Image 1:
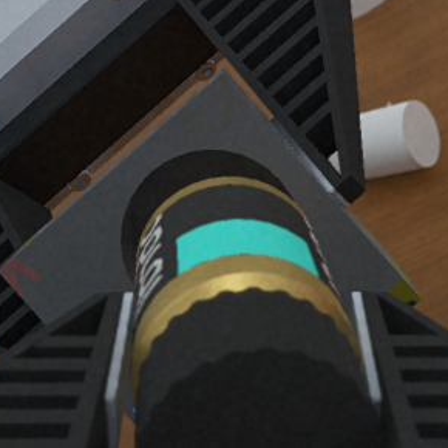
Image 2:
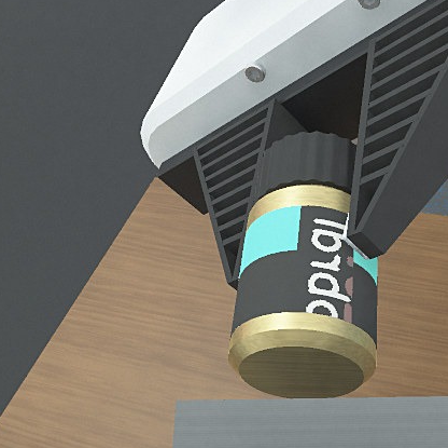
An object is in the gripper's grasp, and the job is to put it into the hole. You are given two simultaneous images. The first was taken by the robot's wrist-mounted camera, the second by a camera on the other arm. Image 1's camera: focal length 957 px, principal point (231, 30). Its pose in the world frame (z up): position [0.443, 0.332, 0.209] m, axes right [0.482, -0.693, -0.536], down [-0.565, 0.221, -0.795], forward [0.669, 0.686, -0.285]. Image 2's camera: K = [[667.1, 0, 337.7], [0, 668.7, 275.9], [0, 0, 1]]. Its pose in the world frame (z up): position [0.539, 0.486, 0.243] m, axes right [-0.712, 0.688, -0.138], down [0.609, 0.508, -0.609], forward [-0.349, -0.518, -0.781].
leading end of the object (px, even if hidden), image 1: (226, 256)
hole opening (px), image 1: (211, 240)
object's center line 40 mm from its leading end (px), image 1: (255, 431)
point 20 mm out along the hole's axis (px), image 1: (206, 277)
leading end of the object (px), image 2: (301, 375)
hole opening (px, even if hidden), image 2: (309, 420)
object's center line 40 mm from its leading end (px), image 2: (315, 192)
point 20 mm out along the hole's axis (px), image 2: (309, 303)
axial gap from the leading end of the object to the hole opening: 8 mm
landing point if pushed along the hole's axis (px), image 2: (301, 422)
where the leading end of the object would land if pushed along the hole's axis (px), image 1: (227, 243)
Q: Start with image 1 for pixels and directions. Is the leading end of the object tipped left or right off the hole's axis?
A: left
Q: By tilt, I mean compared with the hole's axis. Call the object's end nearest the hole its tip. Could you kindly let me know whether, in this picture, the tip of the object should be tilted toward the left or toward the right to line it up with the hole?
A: The tip should be tilted toward the right.
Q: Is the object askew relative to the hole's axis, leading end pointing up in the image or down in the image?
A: up
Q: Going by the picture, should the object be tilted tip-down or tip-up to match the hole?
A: tip-down
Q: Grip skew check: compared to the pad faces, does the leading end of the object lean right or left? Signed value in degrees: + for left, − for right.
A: +4.9
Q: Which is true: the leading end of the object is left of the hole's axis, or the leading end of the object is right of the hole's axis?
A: right
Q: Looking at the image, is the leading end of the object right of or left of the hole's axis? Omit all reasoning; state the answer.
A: right
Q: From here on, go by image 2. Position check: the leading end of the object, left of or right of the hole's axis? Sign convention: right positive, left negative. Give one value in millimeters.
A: -1
